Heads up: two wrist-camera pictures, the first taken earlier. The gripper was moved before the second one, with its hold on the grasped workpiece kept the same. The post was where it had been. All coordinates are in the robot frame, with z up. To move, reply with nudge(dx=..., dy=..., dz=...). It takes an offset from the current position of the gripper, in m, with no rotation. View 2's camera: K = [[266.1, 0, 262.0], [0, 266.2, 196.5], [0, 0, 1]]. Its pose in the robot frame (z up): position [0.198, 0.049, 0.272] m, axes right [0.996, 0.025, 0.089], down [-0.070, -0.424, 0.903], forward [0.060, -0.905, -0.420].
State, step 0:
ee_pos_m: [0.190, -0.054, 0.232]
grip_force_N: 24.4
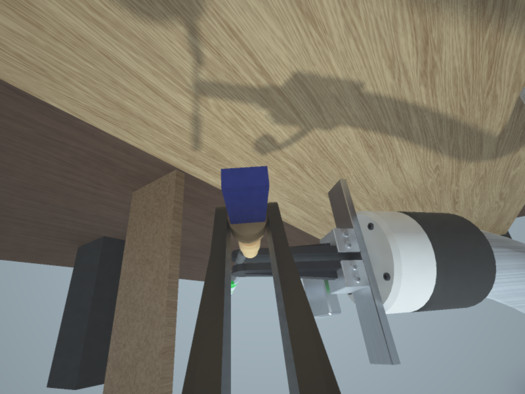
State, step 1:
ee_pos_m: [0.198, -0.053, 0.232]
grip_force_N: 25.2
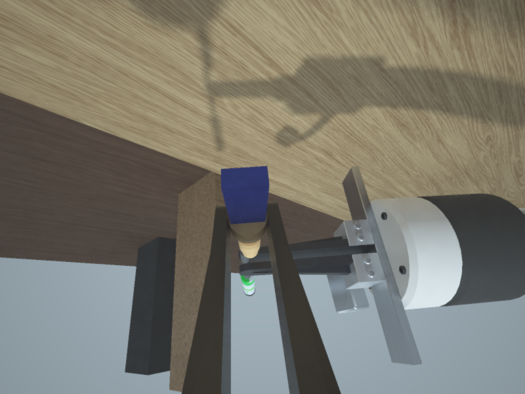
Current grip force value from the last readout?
25.2 N
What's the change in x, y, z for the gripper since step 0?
[0.008, 0.001, 0.000]
